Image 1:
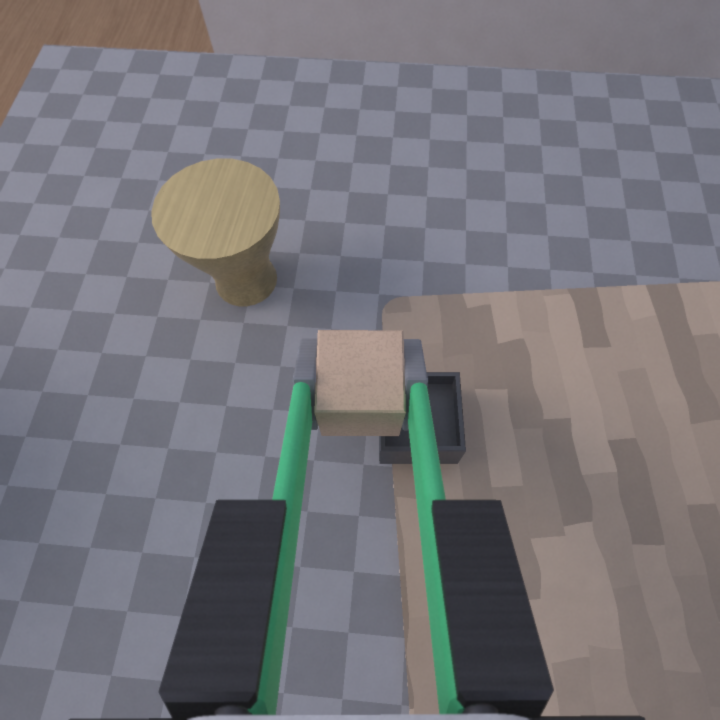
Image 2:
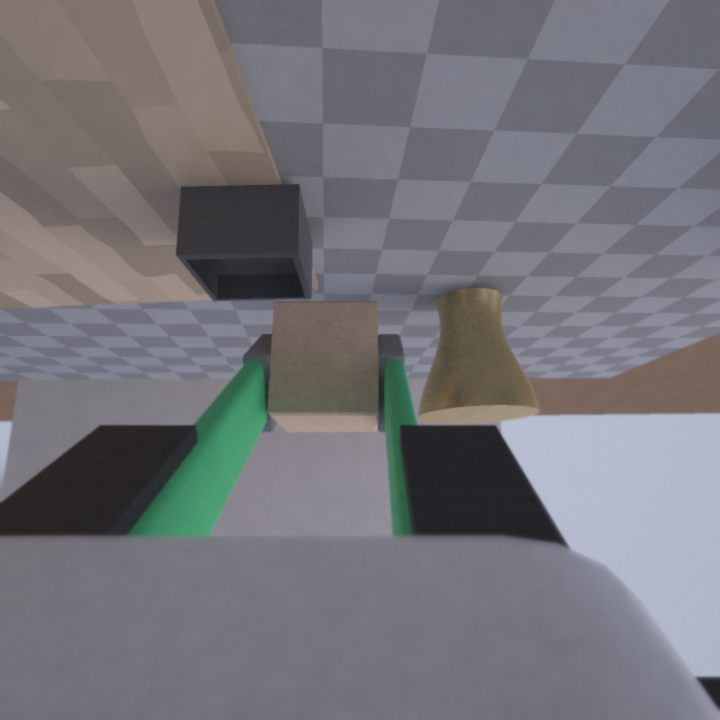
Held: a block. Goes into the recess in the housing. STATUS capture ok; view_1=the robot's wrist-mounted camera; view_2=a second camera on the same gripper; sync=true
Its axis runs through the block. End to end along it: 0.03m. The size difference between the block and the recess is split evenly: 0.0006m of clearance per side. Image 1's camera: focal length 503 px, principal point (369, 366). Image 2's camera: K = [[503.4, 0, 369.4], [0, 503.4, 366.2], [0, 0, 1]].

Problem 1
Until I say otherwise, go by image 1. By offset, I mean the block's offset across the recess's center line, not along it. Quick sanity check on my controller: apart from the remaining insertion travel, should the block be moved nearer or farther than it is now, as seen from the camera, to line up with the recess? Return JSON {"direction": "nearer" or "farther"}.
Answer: {"direction": "farther"}

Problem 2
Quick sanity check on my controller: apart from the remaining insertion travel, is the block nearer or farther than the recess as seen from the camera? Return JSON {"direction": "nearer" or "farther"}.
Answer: {"direction": "nearer"}

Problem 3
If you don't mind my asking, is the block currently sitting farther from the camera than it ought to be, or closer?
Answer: closer

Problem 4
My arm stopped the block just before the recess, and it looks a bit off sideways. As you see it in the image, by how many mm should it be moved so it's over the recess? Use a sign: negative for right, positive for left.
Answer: -22.4 mm

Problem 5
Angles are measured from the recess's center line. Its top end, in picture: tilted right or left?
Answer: right

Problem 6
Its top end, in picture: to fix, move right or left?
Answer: left

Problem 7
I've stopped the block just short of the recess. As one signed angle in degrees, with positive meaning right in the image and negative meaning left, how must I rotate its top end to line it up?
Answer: -1.6°

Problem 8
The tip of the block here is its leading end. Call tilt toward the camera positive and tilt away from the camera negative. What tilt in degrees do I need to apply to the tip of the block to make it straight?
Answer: +2.0°

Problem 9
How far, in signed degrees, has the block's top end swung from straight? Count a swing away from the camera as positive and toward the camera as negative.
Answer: -2.0°
